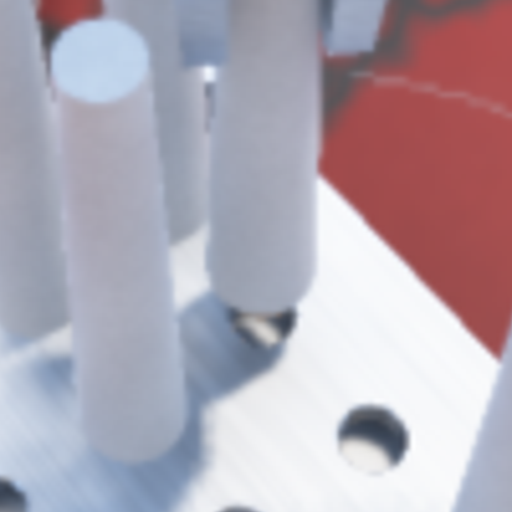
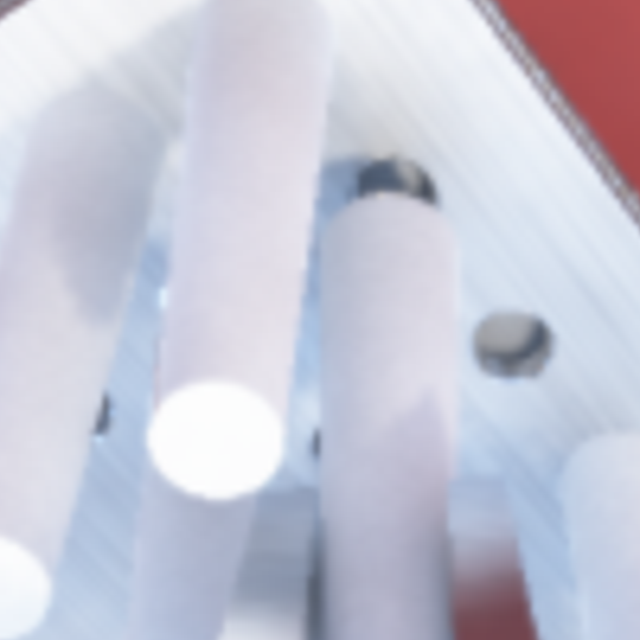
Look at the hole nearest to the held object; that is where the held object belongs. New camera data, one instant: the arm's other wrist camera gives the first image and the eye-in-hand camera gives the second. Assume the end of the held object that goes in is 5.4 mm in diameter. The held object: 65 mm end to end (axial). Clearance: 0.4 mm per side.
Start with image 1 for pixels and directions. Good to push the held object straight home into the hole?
Yes. It's lined up and straight, so guide it straight in.
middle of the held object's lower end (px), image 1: (260, 293)
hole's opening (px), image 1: (262, 313)
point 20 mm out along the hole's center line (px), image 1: (266, 211)
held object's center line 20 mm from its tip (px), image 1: (263, 186)
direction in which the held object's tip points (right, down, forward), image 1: [0.05, 0.61, 0.79]
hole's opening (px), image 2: (393, 198)
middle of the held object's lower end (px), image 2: (389, 223)
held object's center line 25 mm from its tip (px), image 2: (389, 382)
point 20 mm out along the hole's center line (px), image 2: (394, 318)
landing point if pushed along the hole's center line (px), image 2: (389, 199)
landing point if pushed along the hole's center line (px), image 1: (259, 314)
